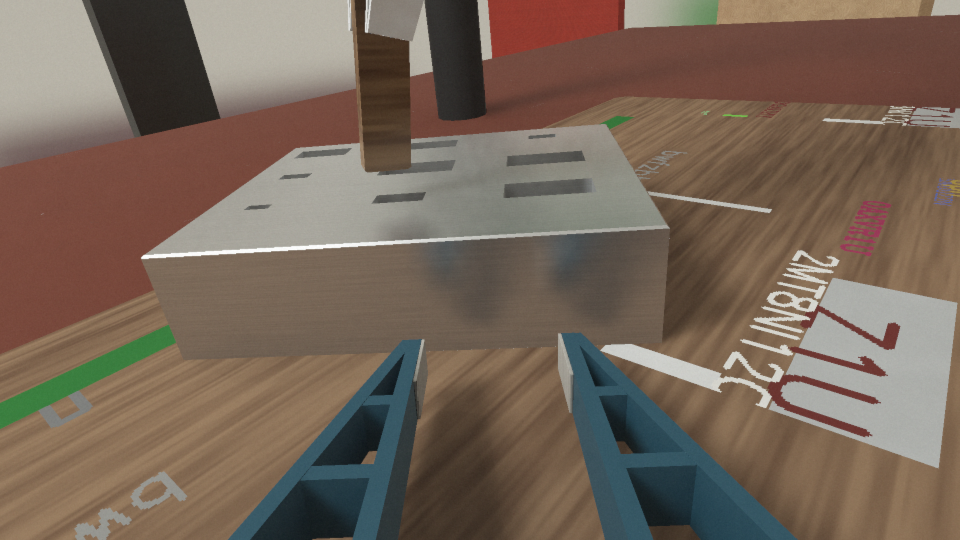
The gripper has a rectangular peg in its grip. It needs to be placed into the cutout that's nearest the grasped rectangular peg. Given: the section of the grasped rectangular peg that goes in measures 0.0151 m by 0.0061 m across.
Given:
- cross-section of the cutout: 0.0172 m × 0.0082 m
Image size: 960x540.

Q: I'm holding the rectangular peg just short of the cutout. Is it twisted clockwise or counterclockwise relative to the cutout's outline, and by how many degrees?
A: Counterclockwise, 26 degrees.
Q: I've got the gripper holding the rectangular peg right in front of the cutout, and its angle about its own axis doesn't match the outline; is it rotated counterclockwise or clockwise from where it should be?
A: It's rotated 26° counterclockwise from where it should be.
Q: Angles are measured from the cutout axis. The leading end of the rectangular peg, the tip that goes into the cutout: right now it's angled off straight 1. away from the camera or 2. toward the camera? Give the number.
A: 1
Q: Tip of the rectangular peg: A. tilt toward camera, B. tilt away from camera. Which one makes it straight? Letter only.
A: A
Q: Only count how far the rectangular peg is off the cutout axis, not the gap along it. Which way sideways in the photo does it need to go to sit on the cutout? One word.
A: right
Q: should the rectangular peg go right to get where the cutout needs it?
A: yes
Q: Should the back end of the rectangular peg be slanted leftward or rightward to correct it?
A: It should be slanted leftward.
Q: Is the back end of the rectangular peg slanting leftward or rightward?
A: It slants rightward.
